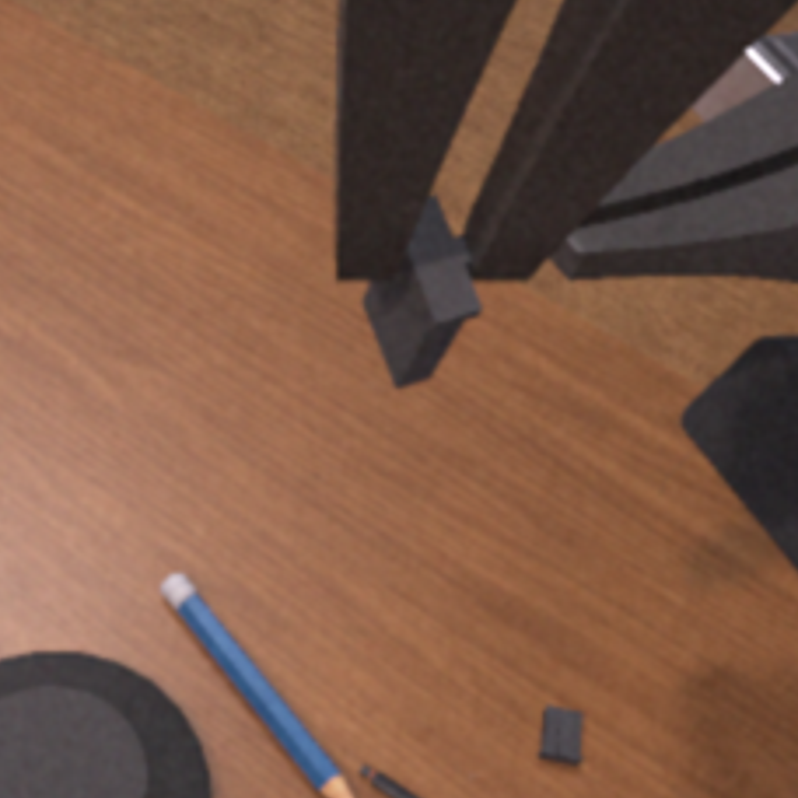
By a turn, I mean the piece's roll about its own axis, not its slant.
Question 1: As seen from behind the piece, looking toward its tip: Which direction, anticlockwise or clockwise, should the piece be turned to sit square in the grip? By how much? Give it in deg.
Clockwise, 18°
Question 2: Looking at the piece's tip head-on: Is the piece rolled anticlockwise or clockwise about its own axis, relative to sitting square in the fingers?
Clockwise
